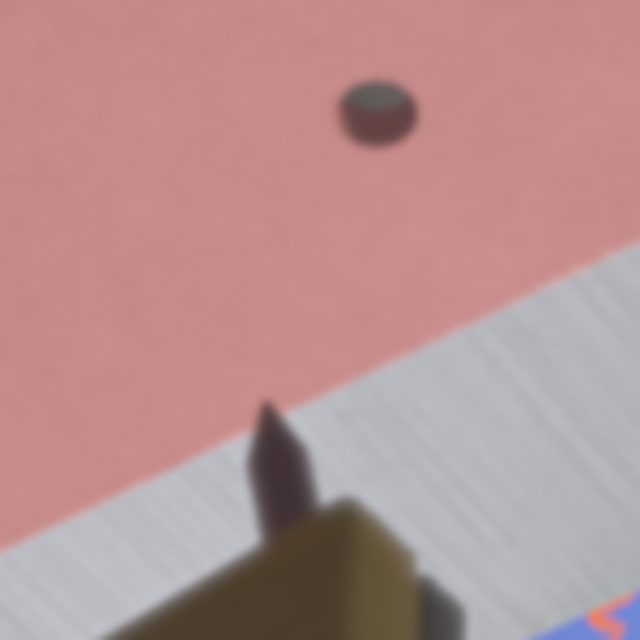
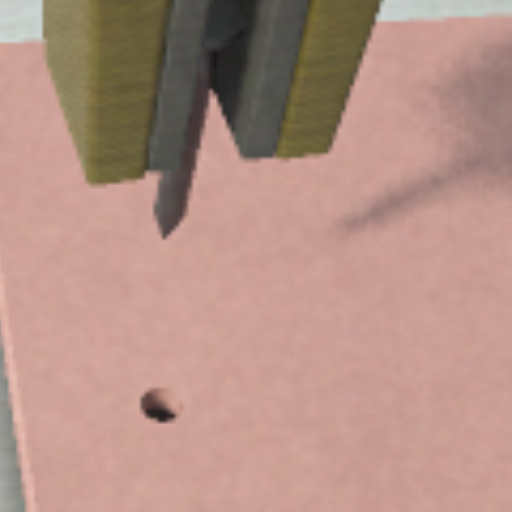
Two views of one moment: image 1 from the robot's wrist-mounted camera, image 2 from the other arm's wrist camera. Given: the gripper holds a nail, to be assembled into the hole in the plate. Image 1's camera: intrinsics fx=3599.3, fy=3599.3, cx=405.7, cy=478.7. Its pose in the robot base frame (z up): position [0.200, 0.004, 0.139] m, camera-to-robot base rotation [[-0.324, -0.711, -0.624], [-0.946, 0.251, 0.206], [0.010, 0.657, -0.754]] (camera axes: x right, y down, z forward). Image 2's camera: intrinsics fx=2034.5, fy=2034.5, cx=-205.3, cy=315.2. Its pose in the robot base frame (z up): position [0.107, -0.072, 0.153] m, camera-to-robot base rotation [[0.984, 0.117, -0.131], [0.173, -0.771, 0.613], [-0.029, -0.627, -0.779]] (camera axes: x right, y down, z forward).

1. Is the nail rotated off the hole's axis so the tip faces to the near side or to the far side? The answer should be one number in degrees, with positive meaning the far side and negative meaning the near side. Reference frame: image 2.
9
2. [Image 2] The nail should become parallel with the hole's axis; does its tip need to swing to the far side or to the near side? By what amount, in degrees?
Near side, 9°
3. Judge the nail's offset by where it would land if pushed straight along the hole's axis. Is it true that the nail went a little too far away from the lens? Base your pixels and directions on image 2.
Yes
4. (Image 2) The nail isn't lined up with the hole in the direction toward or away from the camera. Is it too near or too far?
Too far
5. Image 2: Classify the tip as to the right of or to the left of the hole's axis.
Left
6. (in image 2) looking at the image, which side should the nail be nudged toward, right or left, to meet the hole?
right
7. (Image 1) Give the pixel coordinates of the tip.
(266, 404)
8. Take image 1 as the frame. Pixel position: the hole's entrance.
(376, 114)
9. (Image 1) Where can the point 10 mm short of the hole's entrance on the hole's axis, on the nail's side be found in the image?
(377, 258)
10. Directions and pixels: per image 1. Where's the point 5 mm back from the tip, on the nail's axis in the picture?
(282, 480)
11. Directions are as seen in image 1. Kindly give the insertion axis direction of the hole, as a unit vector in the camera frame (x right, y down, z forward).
[-0.01, -0.66, 0.75]
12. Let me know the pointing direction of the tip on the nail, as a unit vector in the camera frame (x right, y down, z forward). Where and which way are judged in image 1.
[-0.16, -0.61, 0.78]
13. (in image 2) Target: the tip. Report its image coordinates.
(164, 237)
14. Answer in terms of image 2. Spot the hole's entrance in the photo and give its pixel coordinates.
(161, 404)
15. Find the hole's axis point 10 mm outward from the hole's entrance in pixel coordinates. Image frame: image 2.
(175, 331)
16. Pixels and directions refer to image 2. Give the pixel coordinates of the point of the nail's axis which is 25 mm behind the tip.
(202, 44)
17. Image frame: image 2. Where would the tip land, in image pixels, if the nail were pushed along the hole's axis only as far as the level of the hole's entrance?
(144, 352)
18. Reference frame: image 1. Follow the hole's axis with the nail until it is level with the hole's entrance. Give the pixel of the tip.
(272, 179)
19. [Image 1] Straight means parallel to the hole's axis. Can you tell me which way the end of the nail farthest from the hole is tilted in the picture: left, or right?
Right
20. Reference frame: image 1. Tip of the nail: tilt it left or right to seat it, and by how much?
Right by 8°
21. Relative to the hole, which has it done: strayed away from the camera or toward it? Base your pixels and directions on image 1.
away
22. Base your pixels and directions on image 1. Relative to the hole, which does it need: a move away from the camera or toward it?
toward
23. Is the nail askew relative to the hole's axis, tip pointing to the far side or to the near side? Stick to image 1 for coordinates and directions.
Far side
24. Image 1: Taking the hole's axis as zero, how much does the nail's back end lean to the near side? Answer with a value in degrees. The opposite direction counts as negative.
3
